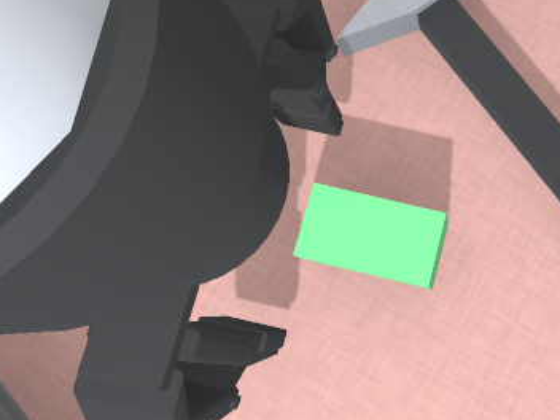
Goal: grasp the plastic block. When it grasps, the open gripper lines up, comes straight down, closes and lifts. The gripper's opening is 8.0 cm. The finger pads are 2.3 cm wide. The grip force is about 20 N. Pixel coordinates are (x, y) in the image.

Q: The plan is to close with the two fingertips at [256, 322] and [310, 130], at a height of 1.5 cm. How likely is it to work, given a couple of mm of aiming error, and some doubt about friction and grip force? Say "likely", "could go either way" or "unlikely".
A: could go either way
